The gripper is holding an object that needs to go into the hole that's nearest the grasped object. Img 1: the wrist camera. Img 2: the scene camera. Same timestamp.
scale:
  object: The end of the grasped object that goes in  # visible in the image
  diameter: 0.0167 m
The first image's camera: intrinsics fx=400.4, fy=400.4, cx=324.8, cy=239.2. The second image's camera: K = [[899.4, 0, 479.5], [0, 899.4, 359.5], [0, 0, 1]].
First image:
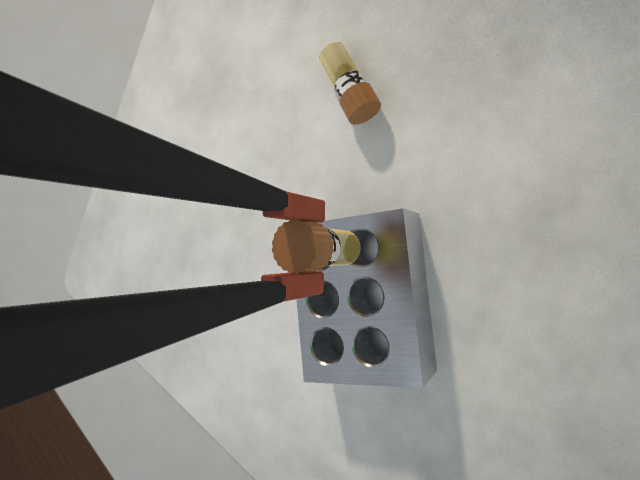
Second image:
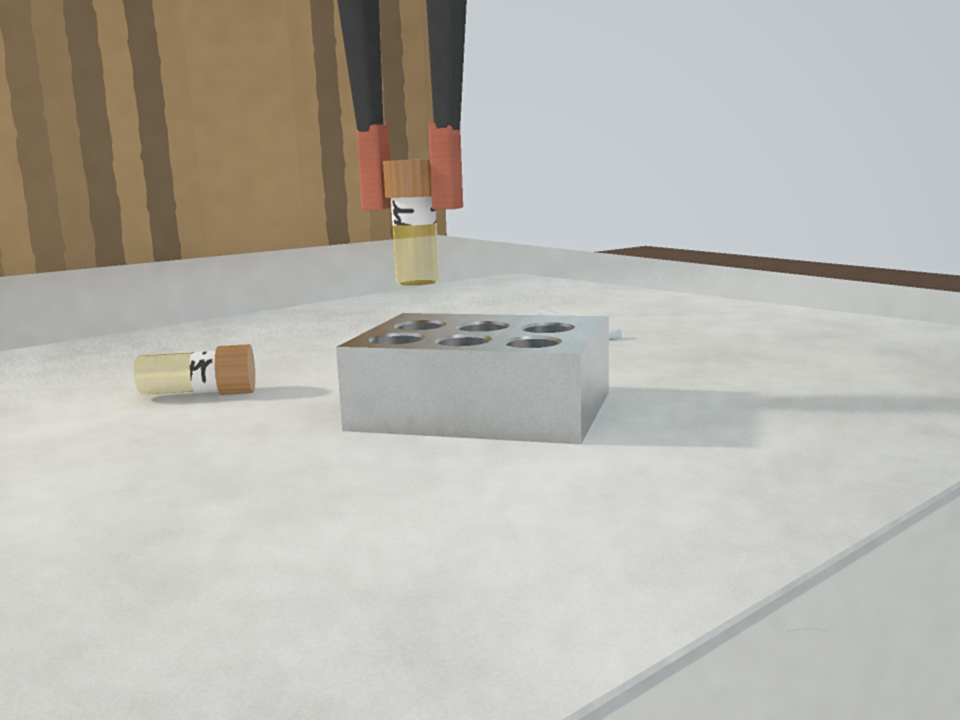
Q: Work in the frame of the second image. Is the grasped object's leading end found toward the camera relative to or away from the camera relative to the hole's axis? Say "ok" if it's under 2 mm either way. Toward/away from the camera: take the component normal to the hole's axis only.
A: ok
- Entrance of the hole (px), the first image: [360, 247]
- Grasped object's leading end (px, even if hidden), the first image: [345, 247]
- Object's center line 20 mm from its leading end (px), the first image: [326, 247]
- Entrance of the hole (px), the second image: [420, 325]
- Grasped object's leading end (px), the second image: [417, 282]
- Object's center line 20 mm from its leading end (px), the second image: [414, 230]
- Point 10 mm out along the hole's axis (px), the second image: [419, 299]
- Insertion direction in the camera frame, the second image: [0.04, 0.97, 0.23]
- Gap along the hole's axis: 16.8 mm
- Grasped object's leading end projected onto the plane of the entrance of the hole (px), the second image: [420, 325]
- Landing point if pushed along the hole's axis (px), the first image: [359, 248]
